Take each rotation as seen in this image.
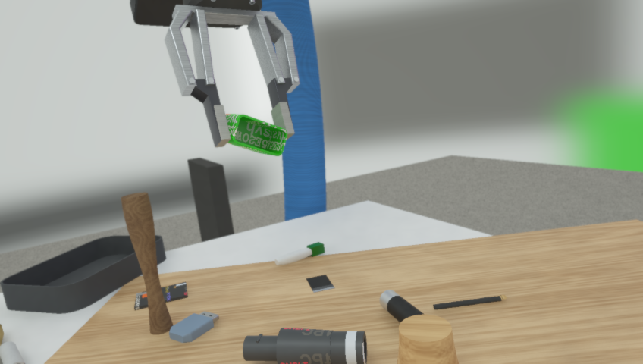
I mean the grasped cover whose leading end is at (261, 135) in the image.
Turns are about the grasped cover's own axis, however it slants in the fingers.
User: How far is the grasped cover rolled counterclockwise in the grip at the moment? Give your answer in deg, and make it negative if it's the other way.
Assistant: -22
